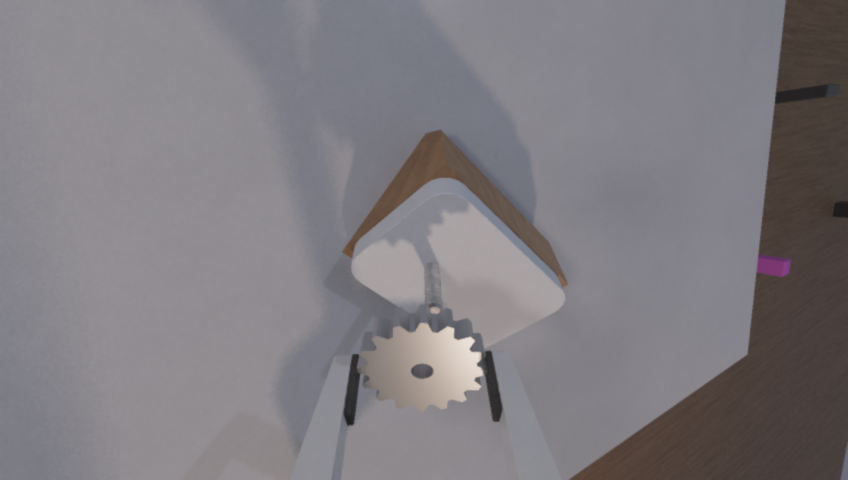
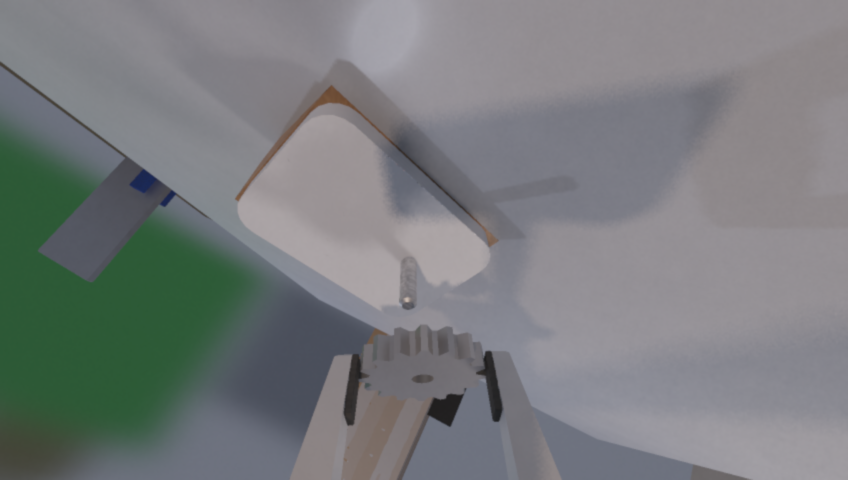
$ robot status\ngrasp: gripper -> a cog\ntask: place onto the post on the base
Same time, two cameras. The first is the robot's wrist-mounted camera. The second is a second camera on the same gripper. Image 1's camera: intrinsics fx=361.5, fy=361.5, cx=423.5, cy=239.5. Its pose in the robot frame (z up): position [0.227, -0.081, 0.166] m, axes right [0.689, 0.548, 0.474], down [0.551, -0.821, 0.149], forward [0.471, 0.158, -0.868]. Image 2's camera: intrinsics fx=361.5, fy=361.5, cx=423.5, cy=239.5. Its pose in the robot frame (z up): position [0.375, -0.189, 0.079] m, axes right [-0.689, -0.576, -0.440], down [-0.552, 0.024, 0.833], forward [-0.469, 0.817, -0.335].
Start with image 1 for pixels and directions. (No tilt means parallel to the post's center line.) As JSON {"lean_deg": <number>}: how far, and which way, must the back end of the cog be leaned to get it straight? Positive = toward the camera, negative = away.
{"lean_deg": -8}
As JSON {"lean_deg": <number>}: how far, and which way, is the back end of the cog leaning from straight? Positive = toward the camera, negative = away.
{"lean_deg": 8}
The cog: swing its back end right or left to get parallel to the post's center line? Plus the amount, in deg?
1 deg right
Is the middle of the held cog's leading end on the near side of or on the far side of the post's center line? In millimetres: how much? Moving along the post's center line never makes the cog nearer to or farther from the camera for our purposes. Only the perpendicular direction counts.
2.7 mm to the near side
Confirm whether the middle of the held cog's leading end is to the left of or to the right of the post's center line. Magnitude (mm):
4.5 mm left
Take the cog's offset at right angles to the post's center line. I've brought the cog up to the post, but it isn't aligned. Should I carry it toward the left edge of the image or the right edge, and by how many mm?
The right edge, 4.5 mm
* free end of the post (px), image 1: (434, 310)
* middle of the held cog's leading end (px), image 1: (422, 351)
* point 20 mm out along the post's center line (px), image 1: (436, 360)
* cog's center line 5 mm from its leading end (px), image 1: (422, 364)
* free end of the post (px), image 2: (407, 305)
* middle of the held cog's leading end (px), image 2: (421, 355)
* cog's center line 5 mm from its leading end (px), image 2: (422, 370)
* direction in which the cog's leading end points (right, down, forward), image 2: [-0.04, -0.74, 0.67]
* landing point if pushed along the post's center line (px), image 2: (421, 310)
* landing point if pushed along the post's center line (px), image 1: (421, 306)
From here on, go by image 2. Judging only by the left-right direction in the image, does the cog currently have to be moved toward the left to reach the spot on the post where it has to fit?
Yes
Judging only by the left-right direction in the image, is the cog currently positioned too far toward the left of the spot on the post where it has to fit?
No
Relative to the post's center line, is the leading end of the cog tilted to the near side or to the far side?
near side
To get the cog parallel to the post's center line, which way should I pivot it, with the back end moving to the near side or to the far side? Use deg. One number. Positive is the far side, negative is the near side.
-8
